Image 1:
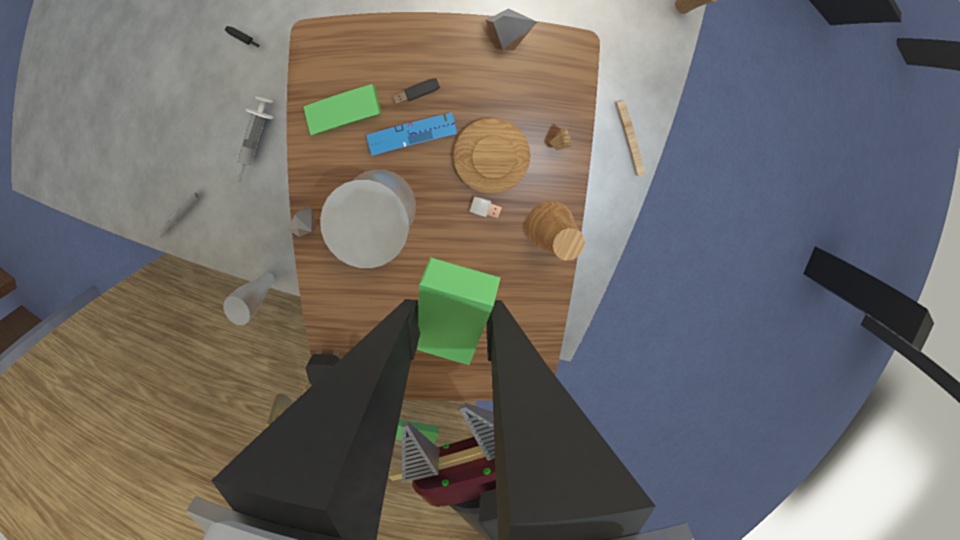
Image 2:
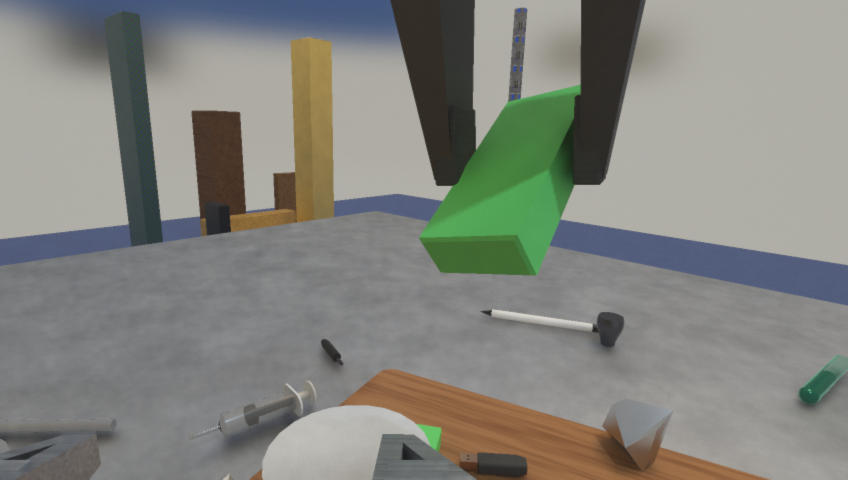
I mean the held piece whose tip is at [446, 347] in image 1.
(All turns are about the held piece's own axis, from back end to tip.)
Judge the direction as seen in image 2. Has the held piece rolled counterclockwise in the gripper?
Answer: Yes
